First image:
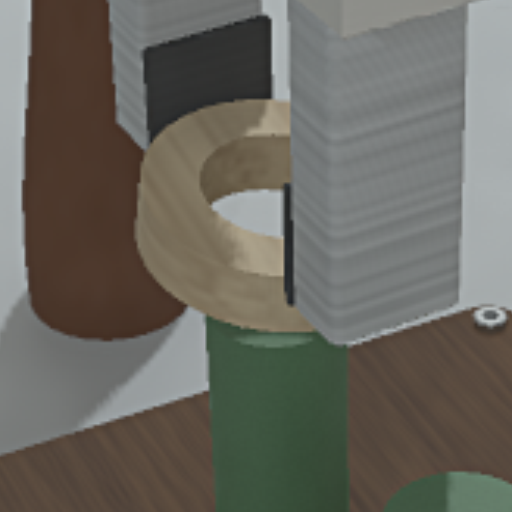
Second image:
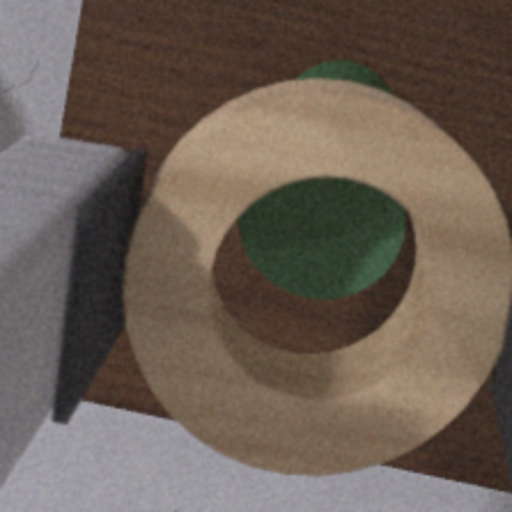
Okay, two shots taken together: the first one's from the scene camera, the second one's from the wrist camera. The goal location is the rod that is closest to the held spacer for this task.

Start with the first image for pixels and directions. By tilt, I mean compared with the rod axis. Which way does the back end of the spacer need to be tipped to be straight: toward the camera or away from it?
The back end needs to be tipped away from the camera.

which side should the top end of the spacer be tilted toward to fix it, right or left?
left

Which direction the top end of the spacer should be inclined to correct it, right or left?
It should be inclined to the left.

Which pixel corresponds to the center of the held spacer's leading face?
(273, 240)

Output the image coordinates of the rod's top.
(275, 304)

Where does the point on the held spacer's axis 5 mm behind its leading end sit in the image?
(277, 211)

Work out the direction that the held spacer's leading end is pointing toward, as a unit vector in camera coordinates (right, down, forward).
[-0.12, 0.72, 0.69]

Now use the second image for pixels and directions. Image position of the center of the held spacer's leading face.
(315, 253)

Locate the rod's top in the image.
(321, 219)

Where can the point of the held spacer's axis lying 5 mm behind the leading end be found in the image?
(319, 271)

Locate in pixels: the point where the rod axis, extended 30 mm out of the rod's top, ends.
(298, 344)

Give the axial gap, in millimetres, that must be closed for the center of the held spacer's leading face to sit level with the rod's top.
10.4 mm

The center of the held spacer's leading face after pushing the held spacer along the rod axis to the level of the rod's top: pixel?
(321, 219)

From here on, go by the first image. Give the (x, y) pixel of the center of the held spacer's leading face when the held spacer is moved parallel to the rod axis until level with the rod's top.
(275, 304)

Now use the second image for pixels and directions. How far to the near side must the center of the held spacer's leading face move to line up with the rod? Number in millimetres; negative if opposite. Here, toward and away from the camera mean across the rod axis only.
0.0
